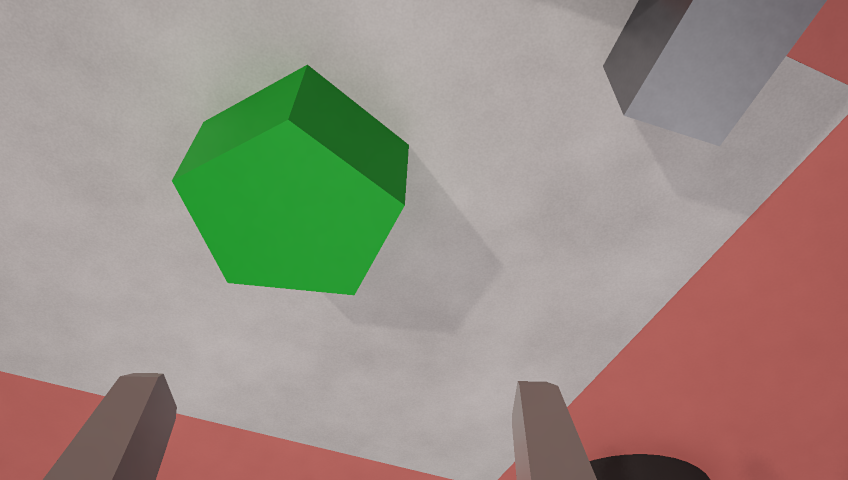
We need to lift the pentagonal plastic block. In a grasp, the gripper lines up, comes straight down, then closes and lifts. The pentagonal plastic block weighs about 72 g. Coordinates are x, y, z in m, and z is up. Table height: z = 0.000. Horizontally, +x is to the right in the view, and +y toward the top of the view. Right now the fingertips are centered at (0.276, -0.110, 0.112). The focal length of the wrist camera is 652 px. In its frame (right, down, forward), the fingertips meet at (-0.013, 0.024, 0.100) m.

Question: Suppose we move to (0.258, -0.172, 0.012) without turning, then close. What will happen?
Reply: A finger hits the pentagonal plastic block on the way in.

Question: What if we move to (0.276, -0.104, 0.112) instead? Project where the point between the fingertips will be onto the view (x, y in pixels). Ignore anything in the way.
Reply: (338, 370)

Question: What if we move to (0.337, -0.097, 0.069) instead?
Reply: (680, 169)

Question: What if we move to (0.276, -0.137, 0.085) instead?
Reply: (367, 363)

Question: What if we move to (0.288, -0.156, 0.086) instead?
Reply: (423, 420)

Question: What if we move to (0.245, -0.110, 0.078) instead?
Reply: (204, 246)

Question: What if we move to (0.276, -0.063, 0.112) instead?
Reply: (305, 124)

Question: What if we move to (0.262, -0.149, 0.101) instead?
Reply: (294, 463)

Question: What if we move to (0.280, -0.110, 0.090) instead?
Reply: (376, 293)
